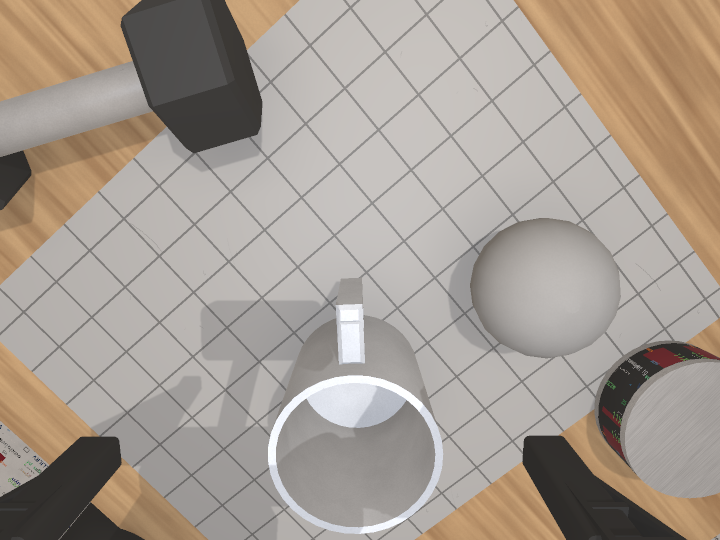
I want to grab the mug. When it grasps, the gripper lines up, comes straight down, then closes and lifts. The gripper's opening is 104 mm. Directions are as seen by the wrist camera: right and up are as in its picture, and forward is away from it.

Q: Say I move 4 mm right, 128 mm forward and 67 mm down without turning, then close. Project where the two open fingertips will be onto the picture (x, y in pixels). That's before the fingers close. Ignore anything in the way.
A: (251, 482) and (445, 482)

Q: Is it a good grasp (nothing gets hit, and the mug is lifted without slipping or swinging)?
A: No.

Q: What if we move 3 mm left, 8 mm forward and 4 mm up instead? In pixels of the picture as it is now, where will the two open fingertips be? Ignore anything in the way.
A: (125, 427) and (502, 426)

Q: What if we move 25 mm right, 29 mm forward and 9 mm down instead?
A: (244, 443) and (566, 442)

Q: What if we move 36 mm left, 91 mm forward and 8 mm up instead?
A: (146, 356) and (373, 355)

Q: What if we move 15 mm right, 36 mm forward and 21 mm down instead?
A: (222, 472) and (529, 471)

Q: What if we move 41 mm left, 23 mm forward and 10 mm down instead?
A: (26, 454) and (363, 453)

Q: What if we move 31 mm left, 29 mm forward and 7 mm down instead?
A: (72, 436) and (395, 436)
